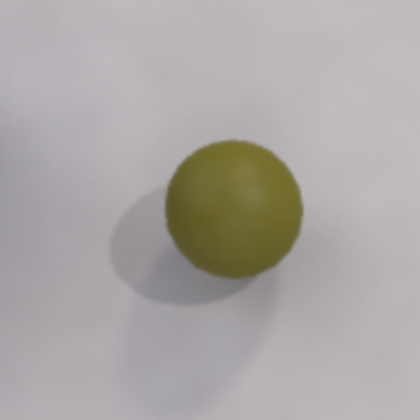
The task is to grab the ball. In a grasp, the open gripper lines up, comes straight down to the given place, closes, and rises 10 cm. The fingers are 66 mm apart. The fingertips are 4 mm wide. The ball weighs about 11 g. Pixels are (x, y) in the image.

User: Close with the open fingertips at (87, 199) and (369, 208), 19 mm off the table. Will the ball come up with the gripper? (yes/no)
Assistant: yes
